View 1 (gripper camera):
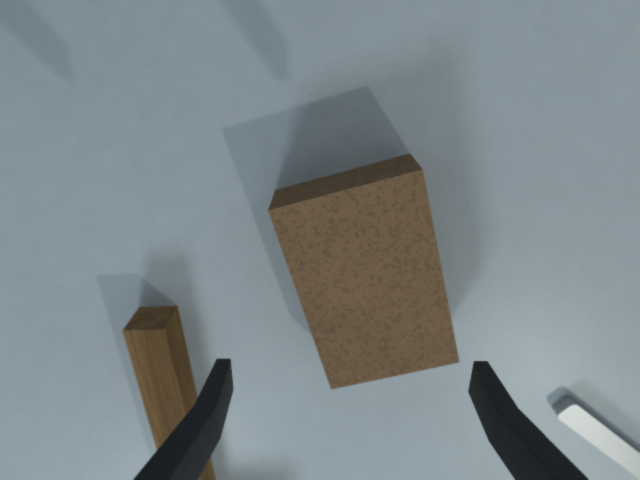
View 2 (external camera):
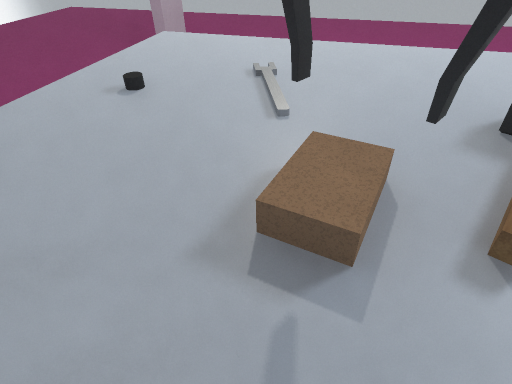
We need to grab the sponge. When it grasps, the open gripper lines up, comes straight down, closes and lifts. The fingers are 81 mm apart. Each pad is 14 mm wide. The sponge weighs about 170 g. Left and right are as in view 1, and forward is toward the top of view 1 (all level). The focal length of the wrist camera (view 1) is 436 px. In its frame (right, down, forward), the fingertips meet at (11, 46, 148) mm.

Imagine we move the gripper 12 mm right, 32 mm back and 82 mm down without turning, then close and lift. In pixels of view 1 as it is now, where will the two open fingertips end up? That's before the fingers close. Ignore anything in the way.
(288, 316) and (438, 317)

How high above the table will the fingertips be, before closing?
9 mm

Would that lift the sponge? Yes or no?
No

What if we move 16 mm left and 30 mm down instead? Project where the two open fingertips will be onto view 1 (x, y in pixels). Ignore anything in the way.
(207, 322) and (408, 324)

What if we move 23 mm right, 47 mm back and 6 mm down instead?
(302, 458) and (507, 460)

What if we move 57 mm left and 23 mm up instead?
(21, 427) and (297, 430)

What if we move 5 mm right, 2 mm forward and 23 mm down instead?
(256, 329) and (467, 331)

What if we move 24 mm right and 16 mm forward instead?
(301, 337) and (551, 339)

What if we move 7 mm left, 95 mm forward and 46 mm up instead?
(79, 95) and (601, 98)

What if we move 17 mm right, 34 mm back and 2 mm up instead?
(284, 450) and (505, 452)
